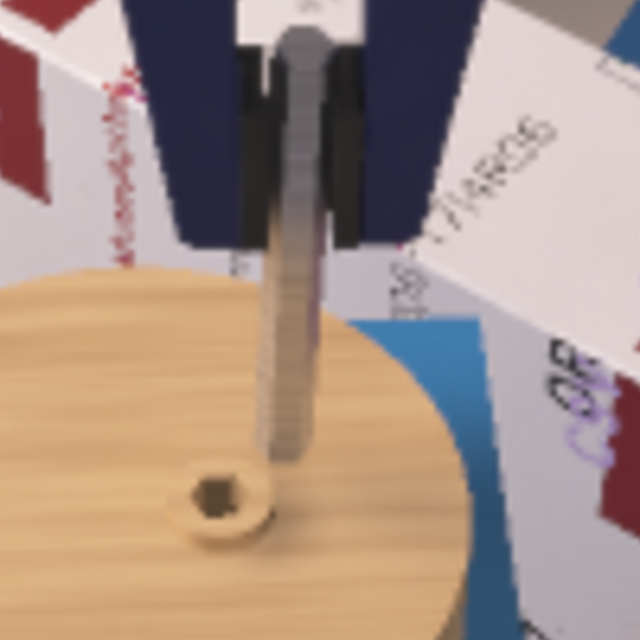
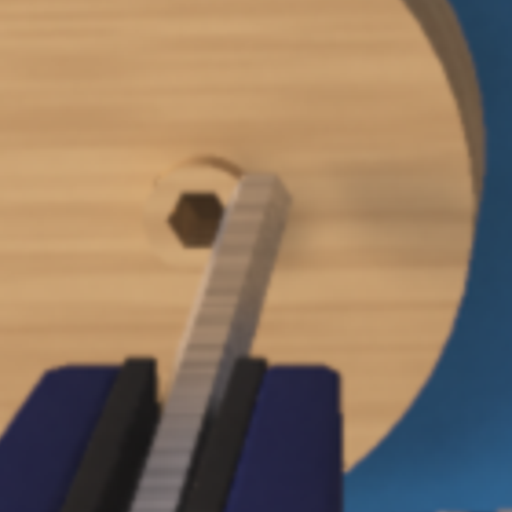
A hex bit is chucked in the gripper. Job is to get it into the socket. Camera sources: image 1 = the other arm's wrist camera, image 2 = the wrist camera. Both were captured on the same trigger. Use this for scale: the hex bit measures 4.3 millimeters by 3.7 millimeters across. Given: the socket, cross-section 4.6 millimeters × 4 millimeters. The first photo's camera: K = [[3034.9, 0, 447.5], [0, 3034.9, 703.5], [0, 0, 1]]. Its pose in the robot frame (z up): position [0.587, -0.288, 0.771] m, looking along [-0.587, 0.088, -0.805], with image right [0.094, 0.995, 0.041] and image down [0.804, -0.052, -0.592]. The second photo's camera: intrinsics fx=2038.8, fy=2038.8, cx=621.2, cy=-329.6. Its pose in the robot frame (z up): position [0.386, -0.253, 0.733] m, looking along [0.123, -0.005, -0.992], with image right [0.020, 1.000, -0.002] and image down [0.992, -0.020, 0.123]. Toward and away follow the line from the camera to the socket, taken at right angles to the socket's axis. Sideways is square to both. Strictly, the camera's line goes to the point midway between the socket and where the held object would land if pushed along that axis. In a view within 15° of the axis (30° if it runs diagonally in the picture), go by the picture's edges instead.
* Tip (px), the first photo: [282, 446]
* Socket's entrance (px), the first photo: [220, 496]
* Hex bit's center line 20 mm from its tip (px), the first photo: [292, 273]
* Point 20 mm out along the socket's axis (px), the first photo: [214, 308]
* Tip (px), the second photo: [261, 196]
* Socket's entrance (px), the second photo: [199, 220]
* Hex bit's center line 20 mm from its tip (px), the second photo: [212, 355]
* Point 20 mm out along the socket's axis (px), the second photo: [129, 352]
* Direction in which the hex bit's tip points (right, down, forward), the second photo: [-0.03, -0.21, 0.98]
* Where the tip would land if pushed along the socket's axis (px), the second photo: [267, 183]
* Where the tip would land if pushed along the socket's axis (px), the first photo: [282, 467]
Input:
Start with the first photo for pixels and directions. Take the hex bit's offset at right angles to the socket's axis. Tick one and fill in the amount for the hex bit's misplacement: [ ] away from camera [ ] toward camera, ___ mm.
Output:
Away from camera, 2.7 mm
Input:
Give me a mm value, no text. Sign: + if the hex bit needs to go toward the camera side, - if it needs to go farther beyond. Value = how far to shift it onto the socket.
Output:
2.7
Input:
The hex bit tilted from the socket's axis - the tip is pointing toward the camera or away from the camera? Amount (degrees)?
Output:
Away, 5°
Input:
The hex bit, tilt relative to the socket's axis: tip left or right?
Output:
Left
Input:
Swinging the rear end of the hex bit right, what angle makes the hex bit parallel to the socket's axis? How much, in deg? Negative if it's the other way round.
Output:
-2
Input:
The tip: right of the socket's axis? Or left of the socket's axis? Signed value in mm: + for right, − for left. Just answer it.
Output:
4.7
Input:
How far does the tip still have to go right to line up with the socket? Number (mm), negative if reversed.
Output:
-4.7
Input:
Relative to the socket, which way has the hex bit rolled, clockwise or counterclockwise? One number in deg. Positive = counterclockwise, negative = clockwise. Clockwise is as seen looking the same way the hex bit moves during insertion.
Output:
-1
